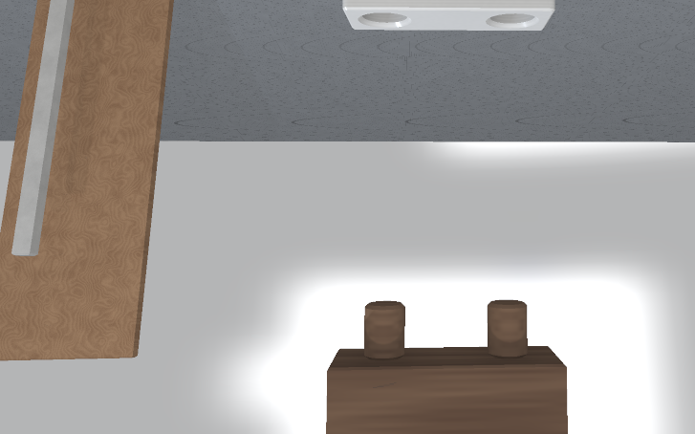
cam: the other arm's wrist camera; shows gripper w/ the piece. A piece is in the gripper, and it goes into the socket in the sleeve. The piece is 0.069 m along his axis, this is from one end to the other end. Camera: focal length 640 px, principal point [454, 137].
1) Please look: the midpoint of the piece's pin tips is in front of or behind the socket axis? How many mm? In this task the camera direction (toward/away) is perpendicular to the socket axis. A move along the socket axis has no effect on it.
10.2 mm behind

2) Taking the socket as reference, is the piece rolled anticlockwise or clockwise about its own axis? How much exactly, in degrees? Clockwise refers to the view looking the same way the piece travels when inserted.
2° clockwise

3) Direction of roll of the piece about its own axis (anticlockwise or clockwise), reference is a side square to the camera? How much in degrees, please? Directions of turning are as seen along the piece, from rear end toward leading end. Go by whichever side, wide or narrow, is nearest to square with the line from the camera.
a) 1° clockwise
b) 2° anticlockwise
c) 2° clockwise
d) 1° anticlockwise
c

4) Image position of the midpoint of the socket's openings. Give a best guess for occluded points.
[448, 20]

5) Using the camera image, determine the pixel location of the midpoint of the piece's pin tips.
[446, 302]

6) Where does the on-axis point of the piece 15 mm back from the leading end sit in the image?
[446, 383]

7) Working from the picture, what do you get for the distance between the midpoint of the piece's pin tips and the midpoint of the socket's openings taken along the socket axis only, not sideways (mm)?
52.3

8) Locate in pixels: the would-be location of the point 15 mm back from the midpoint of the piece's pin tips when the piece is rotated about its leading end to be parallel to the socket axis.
[446, 383]

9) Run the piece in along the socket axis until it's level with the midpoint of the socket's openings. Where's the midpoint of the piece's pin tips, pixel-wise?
[446, 35]

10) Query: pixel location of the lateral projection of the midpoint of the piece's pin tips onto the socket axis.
[448, 311]

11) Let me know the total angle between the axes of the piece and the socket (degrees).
0
